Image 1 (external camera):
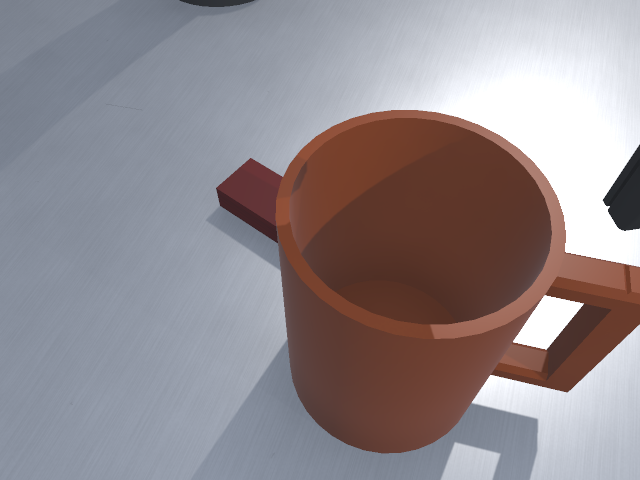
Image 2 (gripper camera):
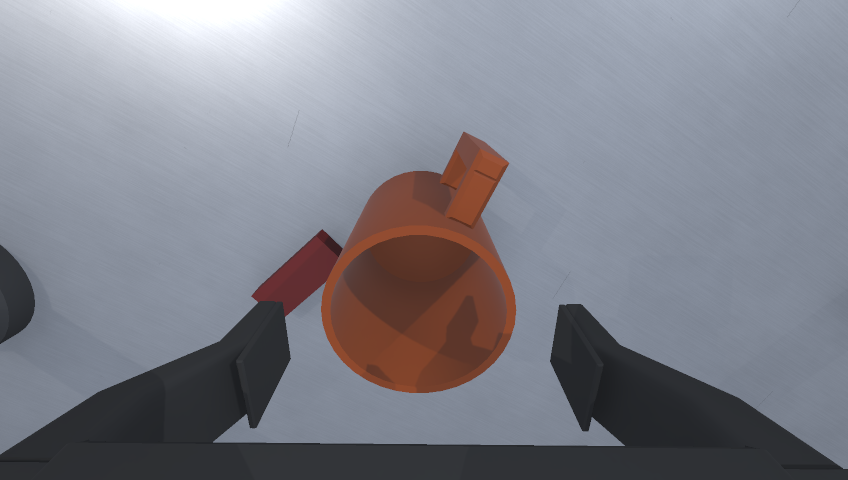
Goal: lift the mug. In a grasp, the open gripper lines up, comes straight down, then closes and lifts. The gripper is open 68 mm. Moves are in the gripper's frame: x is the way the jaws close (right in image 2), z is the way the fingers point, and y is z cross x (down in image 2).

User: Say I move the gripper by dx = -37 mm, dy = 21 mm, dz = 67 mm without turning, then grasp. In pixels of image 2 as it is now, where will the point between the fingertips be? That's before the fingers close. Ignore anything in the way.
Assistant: (338, 281)

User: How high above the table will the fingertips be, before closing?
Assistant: 71 mm

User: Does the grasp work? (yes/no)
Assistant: yes

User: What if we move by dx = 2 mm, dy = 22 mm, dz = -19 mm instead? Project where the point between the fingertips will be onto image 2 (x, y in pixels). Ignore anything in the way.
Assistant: (428, 460)

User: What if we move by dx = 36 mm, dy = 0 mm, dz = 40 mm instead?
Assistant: (523, 266)
